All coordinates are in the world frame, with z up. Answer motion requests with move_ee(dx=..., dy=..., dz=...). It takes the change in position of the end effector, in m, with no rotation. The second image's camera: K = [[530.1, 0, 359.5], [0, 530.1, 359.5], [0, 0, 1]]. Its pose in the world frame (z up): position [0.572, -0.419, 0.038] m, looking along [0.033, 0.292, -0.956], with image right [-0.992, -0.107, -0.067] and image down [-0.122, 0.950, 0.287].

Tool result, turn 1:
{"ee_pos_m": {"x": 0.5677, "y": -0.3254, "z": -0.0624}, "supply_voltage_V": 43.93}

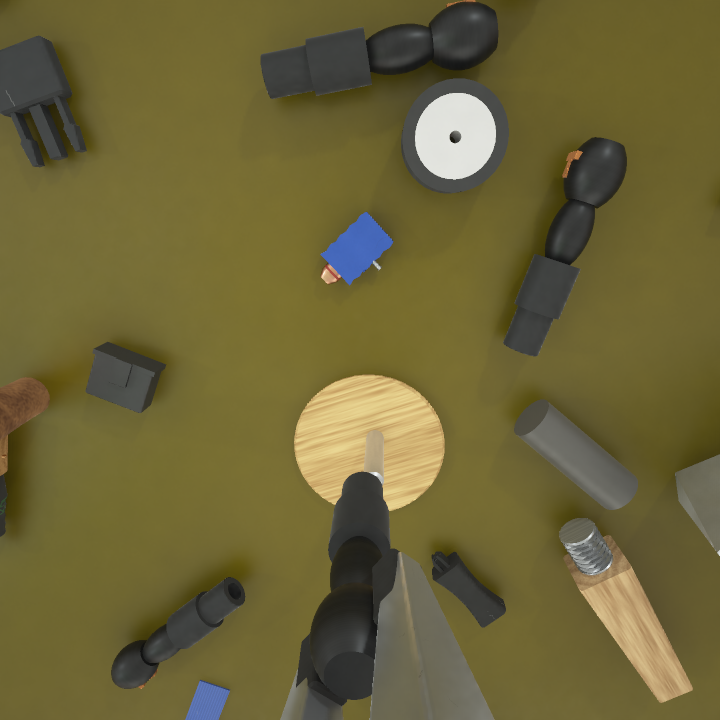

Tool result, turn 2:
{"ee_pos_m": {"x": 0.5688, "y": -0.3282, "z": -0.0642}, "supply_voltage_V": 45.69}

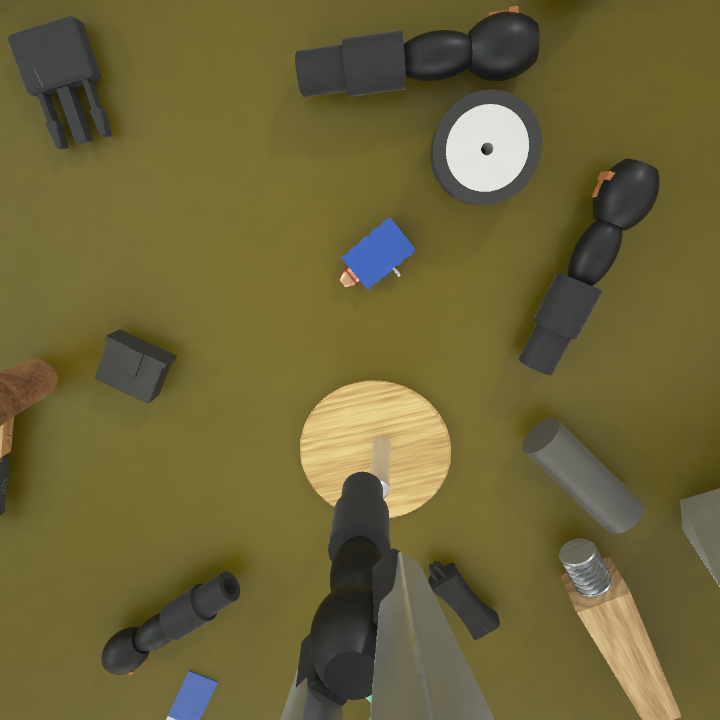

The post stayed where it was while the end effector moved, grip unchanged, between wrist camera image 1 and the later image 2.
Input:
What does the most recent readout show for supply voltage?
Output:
45.69 V
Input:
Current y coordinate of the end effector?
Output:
-0.3282
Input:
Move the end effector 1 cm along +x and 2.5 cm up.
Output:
move_ee(dx=0.0100, dy=0.0000, dz=0.0250)
